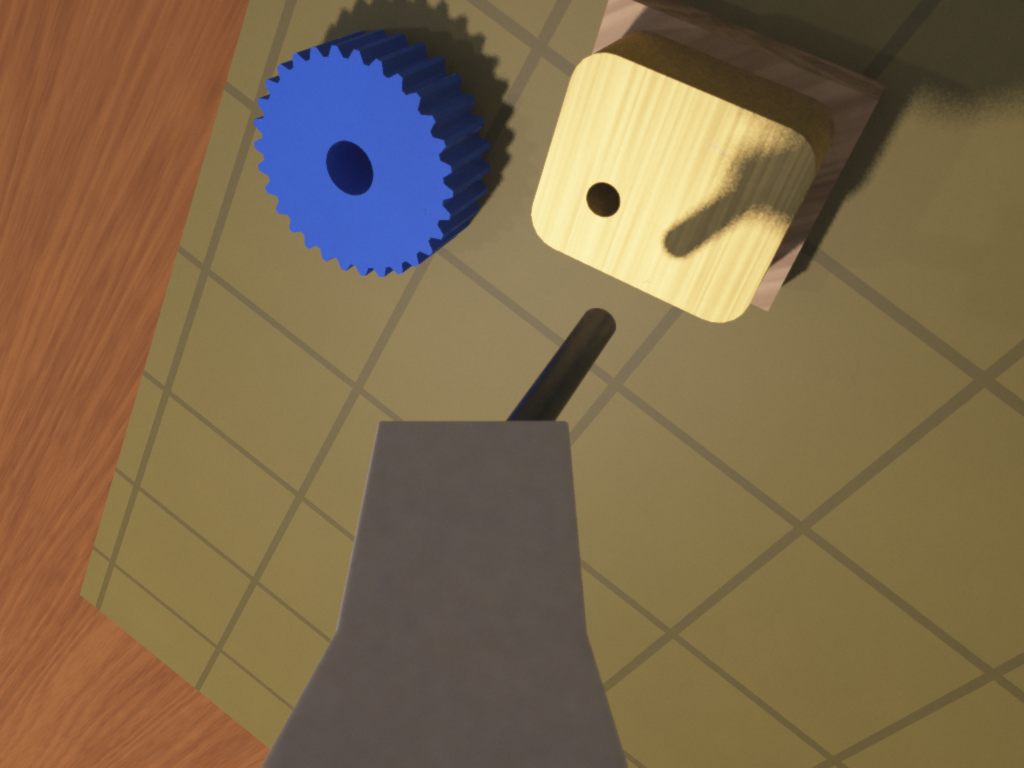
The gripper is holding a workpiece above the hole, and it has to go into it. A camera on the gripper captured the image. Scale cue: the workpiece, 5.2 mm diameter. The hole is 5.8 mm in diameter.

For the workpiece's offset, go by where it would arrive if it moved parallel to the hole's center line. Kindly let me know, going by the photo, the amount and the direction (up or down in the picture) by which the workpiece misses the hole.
Down, 13 mm

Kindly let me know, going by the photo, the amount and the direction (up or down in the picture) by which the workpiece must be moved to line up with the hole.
Up, 13 mm

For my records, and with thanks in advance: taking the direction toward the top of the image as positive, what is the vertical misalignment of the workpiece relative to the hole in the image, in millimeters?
-13 mm

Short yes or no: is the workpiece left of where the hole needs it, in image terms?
No

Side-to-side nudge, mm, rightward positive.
-6 mm

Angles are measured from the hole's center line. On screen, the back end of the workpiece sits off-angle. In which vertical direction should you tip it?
Up
